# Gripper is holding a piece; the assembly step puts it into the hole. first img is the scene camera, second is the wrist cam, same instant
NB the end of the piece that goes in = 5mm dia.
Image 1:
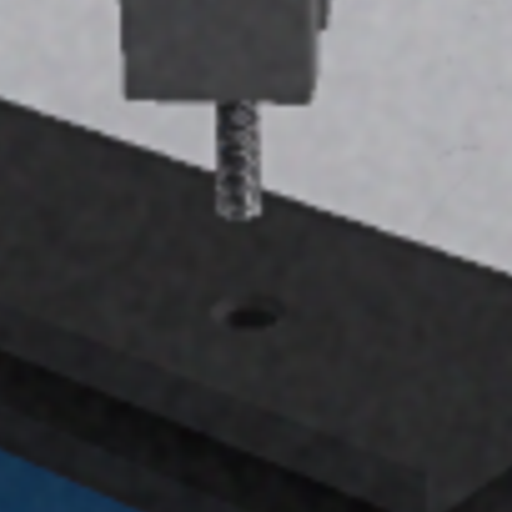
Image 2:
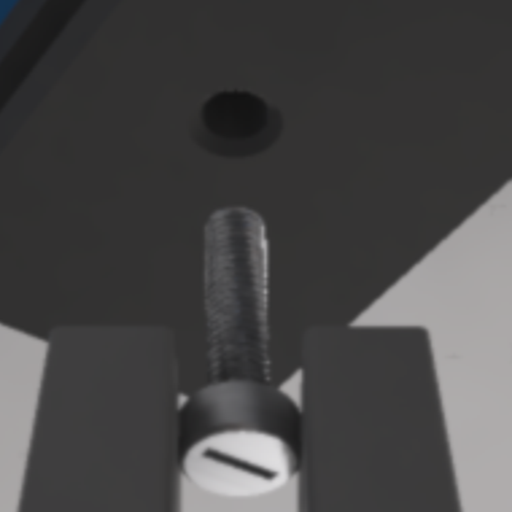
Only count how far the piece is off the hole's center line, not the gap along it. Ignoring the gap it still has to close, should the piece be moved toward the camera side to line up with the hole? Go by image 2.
No

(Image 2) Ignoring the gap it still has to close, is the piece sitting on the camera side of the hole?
Yes

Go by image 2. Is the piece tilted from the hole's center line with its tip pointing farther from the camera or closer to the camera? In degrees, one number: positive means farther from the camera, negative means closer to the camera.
0

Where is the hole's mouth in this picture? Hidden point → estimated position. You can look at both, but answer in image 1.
(248, 311)

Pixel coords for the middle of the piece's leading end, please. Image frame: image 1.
(239, 210)

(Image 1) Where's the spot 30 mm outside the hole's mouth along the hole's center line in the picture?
(244, 69)

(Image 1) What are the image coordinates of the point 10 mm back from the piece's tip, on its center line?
(237, 128)

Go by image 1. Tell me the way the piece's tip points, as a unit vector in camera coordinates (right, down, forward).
[0.06, 0.87, 0.48]

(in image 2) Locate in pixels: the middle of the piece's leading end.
(234, 225)

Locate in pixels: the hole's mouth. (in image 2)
(235, 124)

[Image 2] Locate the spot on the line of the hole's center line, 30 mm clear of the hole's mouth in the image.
(235, 393)

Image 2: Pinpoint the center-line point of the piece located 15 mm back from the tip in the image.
(238, 365)

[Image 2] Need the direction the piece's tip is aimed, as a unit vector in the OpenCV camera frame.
[-0.02, -0.79, 0.61]

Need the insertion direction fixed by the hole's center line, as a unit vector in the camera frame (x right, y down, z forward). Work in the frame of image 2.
[0.00, -0.80, 0.61]

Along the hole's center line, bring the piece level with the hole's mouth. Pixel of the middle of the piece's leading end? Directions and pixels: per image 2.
(235, 117)

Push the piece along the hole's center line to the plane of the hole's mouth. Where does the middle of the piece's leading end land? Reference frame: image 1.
(241, 311)
